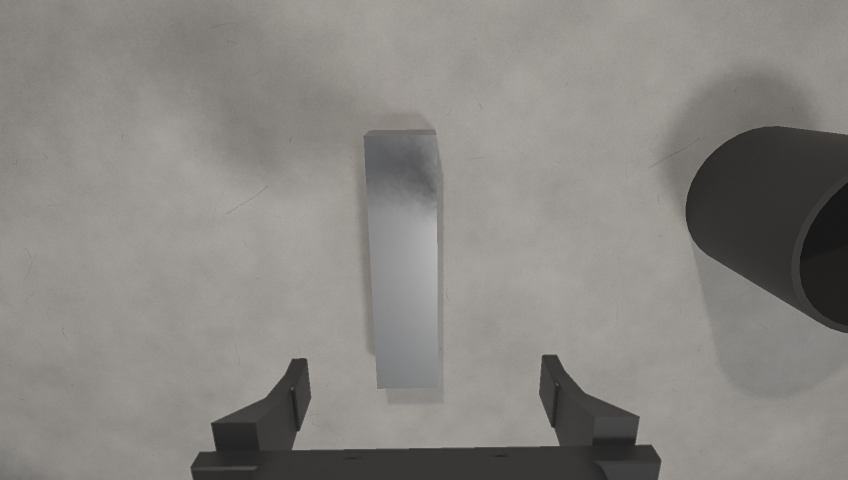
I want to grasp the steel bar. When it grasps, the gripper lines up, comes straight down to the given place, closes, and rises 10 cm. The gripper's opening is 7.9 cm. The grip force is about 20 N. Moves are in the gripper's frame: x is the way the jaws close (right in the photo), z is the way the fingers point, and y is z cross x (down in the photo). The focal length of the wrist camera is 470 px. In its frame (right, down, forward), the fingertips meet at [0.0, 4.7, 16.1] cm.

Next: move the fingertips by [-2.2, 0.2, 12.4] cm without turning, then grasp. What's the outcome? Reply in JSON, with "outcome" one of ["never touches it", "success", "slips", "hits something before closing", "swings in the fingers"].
{"outcome": "success"}

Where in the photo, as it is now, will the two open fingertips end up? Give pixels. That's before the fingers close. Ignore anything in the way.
[320, 257] and [453, 255]
